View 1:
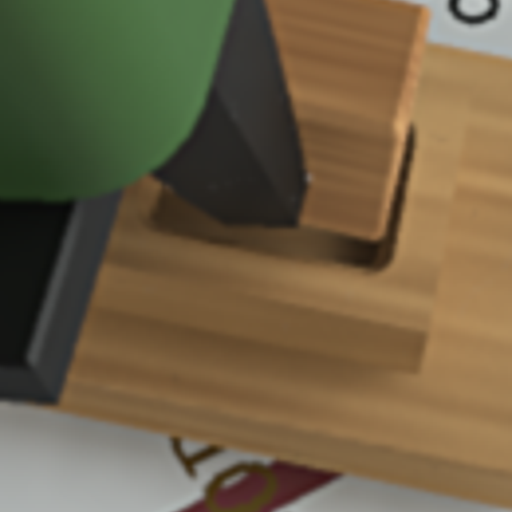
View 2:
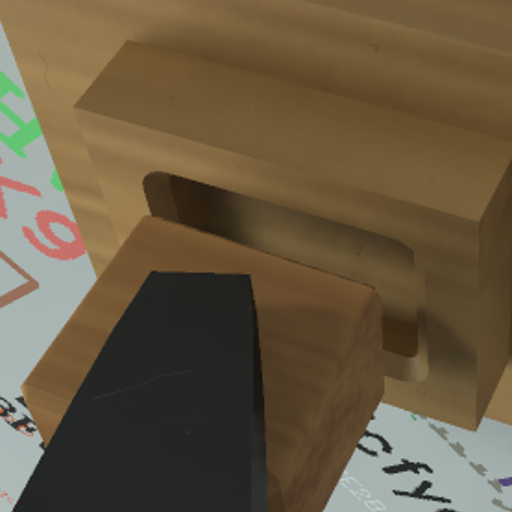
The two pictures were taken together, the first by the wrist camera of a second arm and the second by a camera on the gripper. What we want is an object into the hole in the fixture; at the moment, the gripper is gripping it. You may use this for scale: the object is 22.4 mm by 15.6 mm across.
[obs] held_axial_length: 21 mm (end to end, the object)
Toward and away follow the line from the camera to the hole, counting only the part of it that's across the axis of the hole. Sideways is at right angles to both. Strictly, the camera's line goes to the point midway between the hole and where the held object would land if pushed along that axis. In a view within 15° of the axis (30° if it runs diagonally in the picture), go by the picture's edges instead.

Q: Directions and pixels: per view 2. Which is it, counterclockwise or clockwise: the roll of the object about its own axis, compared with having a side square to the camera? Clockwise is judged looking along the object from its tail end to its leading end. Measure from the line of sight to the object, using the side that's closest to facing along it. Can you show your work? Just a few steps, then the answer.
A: Across its leading end, its midline runs from [169, 268] to [377, 336]
Square to the camera, that would run from [170, 239] to [369, 361]
So it's rolled about 24° counterclockwise
=> Counterclockwise
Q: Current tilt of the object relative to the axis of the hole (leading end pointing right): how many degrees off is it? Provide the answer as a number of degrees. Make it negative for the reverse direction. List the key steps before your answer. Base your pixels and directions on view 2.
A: Leading end at [271, 301]
10 mm back along its center line: [220, 386]
If it were straight, that would be at [220, 386]
The difference has a component of 0.0 px right
At about 11.93 px/mm, that's 0.0 / 11.93 = 0.0 mm
Its tail end leans asin(0.0 / 10) = 0° that way
=> 0
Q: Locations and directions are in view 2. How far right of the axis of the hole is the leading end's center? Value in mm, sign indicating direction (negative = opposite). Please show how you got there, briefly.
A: Leading end at [271, 301], hole at [289, 282]
Gap along the axis ≈ 2.3 mm
Pushed straight in, it lands at [282, 283]
Its miss has a component of 5.2 px left
Scale that way ≈ 11.3 px/mm
Offset = 5.2 / 11.3 = 0.5 mm
=> -0.5
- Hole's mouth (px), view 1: [277, 170]
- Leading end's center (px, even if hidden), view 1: [287, 155]
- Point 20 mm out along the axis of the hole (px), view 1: [291, 62]
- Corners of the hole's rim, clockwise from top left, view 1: [183, 81], [402, 126], [376, 263], [148, 215]
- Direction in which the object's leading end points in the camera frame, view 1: [-0.04, 0.60, 0.80]
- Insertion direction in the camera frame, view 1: [-0.04, 0.60, 0.80]
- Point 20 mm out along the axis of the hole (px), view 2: [183, 456]
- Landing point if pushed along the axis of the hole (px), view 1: [286, 167]
